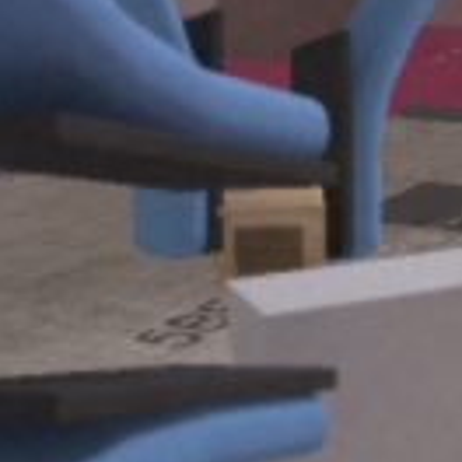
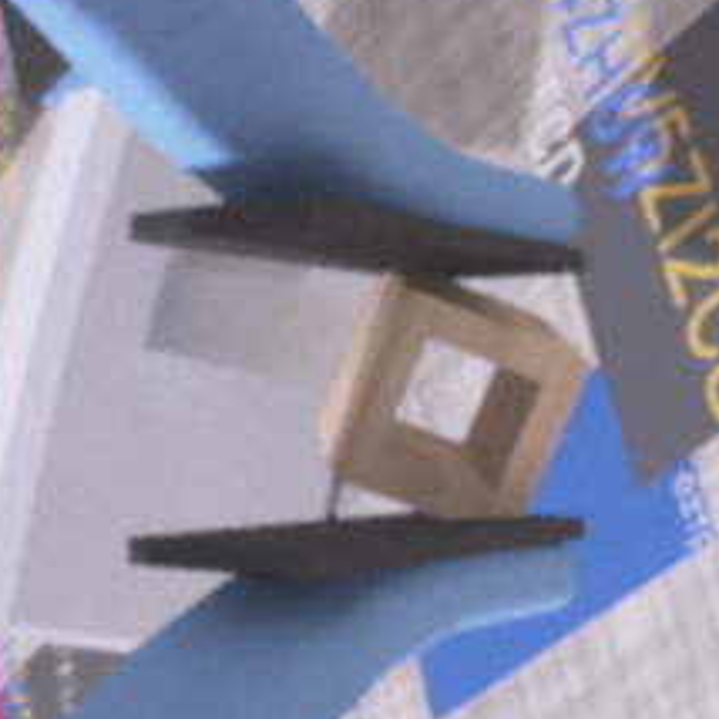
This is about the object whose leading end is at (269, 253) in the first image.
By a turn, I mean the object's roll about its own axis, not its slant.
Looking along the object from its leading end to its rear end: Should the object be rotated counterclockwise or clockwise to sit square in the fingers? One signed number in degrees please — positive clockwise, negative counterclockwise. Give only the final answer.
20
